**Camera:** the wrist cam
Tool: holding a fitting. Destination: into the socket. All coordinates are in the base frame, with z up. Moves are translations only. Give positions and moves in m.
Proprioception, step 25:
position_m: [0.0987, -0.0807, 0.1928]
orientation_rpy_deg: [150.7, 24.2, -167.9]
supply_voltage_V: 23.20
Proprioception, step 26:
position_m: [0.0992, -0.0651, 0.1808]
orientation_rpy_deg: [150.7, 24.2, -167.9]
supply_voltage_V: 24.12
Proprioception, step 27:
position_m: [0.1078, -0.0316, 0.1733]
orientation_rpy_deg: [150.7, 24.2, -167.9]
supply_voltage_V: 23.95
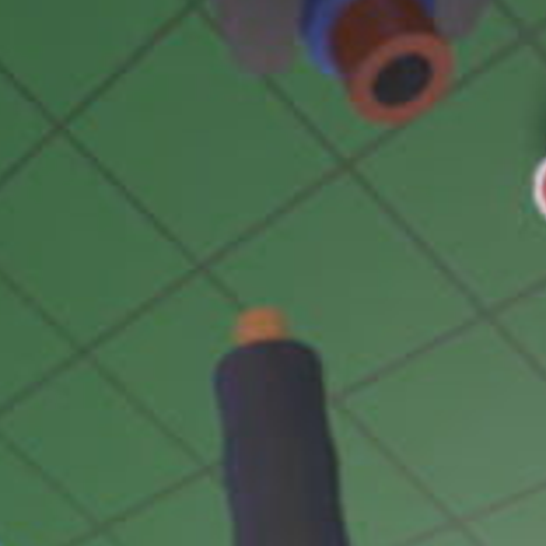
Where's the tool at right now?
[0.1078, -0.0316, 0.1733]

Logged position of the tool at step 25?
[0.0987, -0.0807, 0.1928]

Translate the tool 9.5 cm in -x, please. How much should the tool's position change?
[-0.0950, 0.0000, 0.0000]

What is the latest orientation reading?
[150.7, 24.2, -167.9]
